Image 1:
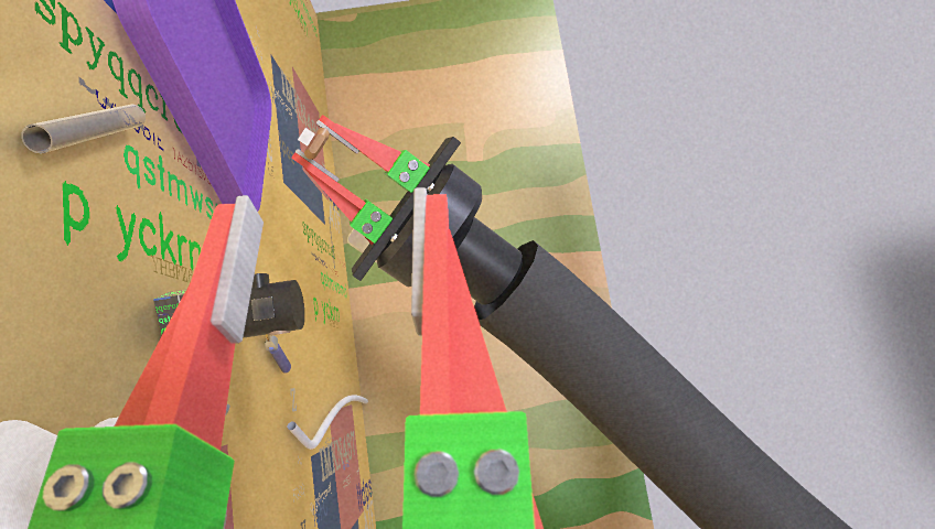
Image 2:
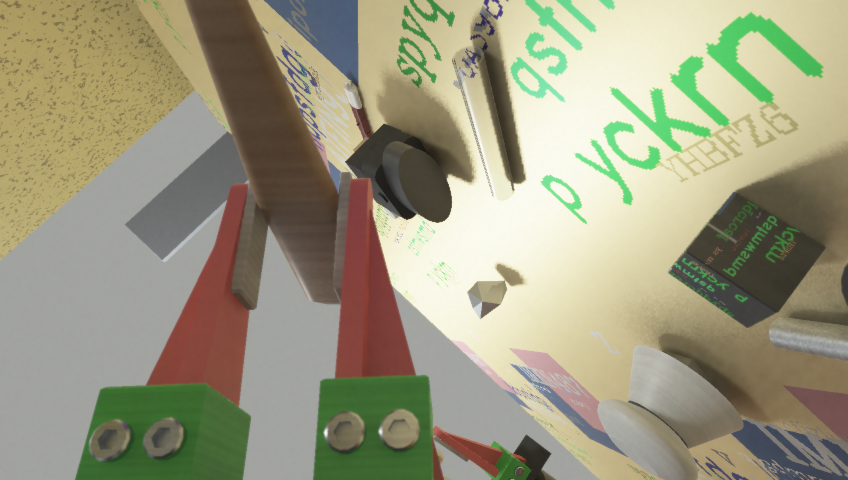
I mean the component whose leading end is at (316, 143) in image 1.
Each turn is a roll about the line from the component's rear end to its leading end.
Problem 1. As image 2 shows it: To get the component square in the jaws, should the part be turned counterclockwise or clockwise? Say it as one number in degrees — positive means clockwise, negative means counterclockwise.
-3
